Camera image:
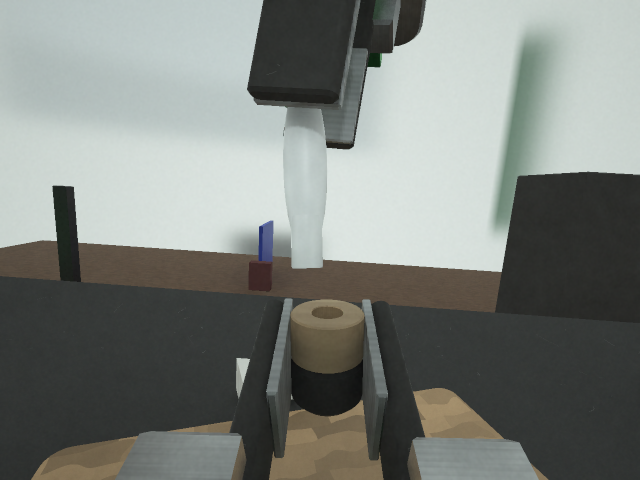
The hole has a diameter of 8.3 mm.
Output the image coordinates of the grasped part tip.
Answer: [307, 267]

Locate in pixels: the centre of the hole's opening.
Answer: [327, 312]

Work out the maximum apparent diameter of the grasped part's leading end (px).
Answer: 30

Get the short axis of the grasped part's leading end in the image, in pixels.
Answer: 1

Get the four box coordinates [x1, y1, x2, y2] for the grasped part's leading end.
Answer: [292, 267, 322, 268]

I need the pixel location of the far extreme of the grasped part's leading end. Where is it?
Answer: [307, 267]

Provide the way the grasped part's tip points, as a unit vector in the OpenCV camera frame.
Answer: [0.02, 1.00, -0.07]

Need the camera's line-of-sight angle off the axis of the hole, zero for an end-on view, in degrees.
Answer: 68

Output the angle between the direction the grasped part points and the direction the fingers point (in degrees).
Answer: 11

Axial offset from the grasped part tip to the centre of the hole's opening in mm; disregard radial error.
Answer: 11 mm

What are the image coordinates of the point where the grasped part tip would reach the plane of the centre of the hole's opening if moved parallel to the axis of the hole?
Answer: [307, 309]

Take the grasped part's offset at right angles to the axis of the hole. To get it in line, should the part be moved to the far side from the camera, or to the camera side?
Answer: To the camera side, 1 mm.

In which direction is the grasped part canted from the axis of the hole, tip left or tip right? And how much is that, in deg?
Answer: 1 deg right

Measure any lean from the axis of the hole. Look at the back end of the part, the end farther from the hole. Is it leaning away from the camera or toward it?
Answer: Away

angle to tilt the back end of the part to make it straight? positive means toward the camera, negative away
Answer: +13°
